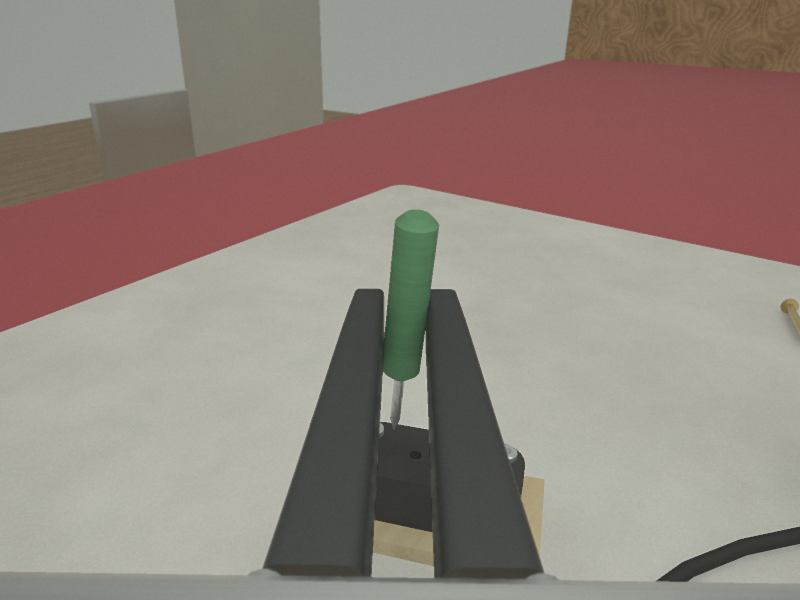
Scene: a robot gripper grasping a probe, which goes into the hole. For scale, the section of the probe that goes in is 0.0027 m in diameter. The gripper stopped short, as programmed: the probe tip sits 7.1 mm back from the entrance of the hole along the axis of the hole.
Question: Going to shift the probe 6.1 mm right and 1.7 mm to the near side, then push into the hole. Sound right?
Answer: No. Swing the probe's upper end 4° left and 6° to the far side, pivoting on its tip. Then make that move, and slide it straight in.
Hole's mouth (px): x=415, y=455
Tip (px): x=393, y=429
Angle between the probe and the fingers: 90°
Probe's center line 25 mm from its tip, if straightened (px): x=395, y=350
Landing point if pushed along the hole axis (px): x=393, y=450
